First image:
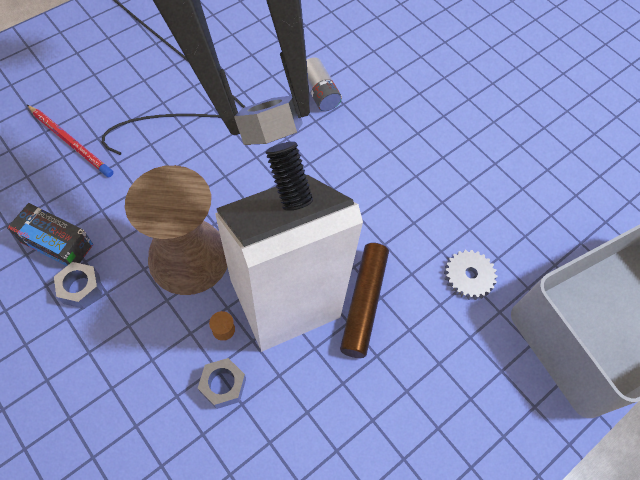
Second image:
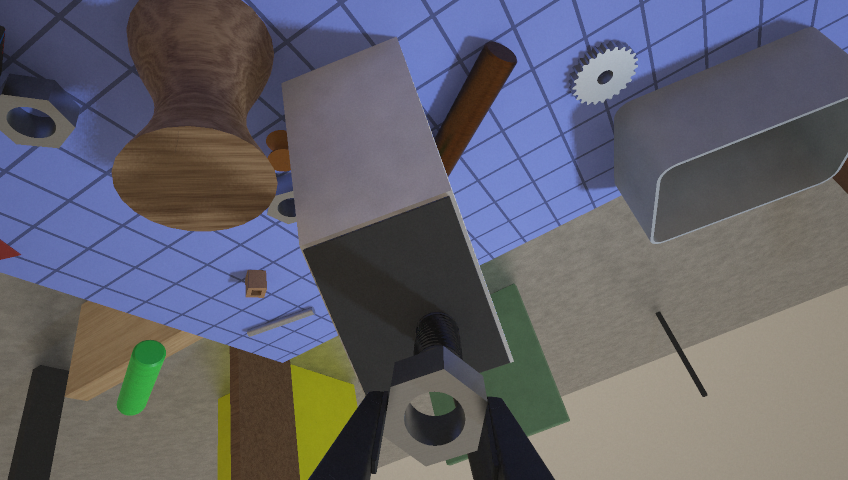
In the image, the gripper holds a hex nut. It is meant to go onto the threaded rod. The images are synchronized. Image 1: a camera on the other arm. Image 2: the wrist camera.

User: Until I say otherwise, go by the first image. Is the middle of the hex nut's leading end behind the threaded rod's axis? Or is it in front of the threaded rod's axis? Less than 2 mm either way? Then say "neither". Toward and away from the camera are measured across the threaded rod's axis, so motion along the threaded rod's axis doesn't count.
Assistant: in front
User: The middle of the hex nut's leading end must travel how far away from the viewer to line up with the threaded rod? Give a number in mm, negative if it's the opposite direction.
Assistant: 3.9
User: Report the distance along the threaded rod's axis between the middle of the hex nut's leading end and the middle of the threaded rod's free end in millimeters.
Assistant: 8.8 mm
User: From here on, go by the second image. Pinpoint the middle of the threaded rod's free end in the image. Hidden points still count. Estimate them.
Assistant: (438, 369)
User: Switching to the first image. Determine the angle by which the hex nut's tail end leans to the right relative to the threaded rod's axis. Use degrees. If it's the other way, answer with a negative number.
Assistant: -1
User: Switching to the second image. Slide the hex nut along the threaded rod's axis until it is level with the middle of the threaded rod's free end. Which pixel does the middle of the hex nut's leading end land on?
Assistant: (434, 379)
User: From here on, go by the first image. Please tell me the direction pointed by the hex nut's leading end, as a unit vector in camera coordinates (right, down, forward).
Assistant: [0.27, 0.88, 0.40]
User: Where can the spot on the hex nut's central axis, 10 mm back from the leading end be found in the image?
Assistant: (268, 117)
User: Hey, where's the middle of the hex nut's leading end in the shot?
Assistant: (273, 134)
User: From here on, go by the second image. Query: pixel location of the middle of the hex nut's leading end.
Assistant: (434, 391)
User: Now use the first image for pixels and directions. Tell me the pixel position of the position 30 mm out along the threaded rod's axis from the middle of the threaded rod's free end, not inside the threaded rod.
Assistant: (265, 96)
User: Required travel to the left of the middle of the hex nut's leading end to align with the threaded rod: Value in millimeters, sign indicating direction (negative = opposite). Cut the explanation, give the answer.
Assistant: -1.8
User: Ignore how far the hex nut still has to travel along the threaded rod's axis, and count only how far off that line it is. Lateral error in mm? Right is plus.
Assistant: -1.8 mm
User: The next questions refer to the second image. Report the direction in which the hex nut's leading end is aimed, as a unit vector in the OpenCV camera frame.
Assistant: [0.02, -0.24, 0.97]
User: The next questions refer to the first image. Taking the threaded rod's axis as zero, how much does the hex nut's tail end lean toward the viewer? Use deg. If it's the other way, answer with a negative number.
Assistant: 2
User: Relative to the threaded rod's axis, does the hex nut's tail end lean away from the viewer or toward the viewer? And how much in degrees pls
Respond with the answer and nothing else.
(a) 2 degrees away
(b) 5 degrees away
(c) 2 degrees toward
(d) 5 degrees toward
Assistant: c
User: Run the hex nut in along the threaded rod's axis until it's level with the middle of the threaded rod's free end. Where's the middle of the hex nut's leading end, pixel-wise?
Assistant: (278, 148)
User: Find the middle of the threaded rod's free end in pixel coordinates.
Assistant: (280, 146)
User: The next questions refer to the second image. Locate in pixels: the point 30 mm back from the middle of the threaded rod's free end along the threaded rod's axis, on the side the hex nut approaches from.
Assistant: (438, 413)
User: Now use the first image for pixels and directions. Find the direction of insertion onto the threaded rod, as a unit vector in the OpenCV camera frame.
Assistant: [0.26, 0.89, 0.37]
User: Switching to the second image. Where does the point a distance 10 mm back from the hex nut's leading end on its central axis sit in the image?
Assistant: (434, 407)
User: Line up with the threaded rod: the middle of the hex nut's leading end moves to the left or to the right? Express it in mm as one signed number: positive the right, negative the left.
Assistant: 1.3
